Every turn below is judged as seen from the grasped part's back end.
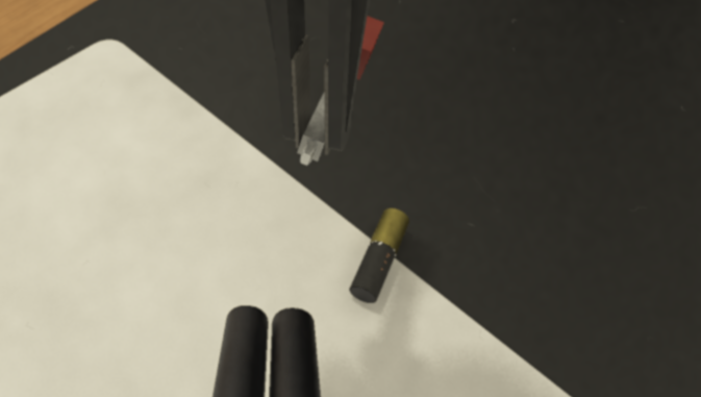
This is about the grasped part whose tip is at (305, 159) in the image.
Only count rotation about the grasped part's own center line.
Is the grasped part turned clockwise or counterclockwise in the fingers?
Counterclockwise
